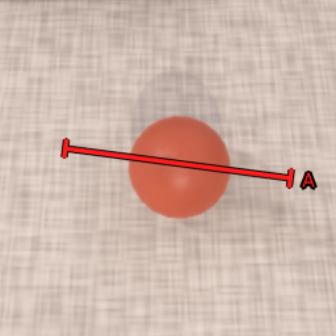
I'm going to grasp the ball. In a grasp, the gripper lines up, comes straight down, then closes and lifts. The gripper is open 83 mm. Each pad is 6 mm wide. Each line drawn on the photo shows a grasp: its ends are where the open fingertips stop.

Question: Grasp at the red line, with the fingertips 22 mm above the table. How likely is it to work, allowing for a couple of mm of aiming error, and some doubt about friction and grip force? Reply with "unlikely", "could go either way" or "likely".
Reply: likely
